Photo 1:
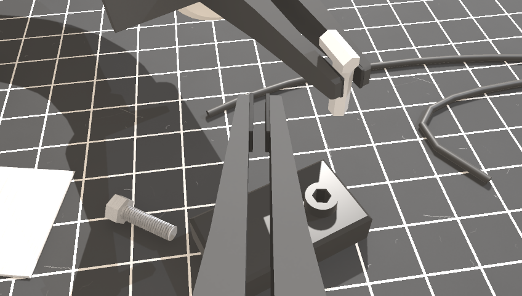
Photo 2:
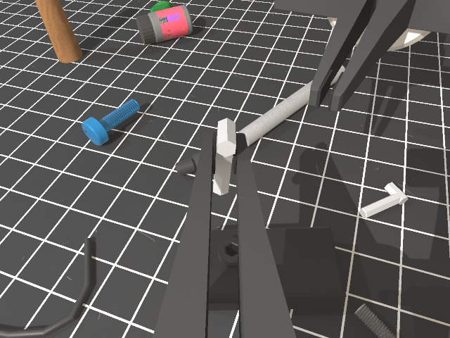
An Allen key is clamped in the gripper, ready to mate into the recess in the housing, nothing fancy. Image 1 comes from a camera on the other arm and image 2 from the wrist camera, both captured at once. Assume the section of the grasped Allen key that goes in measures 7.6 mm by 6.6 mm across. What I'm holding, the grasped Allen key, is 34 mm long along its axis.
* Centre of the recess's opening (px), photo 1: x=321, y=195
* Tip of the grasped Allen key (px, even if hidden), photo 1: x=337, y=109
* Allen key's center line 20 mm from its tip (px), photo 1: x=342, y=77
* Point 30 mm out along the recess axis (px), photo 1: x=327, y=154
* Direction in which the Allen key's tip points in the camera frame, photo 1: [0.06, 0.50, 0.86]
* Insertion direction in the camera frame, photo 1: [0.01, 0.66, 0.75]
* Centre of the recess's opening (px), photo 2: x=231, y=249
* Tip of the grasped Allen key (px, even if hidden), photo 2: x=220, y=190
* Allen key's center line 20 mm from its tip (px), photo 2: x=224, y=153
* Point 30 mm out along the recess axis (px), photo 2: x=229, y=218
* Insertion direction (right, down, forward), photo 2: [0.05, 0.66, 0.74]
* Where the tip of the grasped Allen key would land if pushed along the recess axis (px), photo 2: x=226, y=251
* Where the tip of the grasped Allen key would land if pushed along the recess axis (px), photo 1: x=325, y=191
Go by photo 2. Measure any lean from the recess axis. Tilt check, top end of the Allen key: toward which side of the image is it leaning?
Right
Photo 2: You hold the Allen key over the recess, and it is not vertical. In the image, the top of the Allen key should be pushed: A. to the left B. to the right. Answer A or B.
A
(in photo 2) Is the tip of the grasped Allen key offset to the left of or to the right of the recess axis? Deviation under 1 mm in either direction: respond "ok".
Left
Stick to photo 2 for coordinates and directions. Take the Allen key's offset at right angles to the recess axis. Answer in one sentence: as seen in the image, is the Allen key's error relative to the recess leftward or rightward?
Its error is leftward.
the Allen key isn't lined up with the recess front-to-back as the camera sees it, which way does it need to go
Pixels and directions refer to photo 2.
back, away from the camera
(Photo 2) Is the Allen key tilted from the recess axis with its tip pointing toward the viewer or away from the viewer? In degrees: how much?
7° toward
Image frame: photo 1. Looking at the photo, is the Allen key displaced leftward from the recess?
No
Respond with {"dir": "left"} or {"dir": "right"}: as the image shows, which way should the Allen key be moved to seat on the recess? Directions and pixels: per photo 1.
{"dir": "left"}
